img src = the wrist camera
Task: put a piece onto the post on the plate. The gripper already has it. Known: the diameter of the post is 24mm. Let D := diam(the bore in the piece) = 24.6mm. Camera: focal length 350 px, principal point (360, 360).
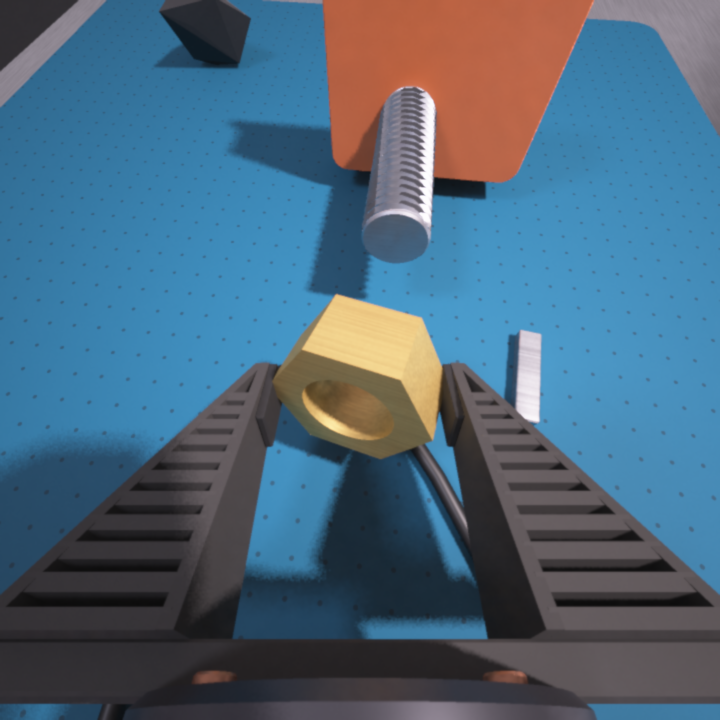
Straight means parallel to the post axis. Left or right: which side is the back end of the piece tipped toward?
Left
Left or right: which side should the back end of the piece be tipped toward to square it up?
Right
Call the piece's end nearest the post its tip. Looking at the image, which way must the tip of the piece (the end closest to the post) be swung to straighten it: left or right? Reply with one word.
left
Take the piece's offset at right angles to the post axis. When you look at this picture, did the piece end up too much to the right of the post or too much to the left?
left
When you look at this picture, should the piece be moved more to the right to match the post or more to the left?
right
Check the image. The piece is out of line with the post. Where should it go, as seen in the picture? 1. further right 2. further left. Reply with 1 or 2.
1
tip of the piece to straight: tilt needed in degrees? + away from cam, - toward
-14°
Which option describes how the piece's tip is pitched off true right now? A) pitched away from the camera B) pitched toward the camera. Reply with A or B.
A
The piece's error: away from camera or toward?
Away from the camera.
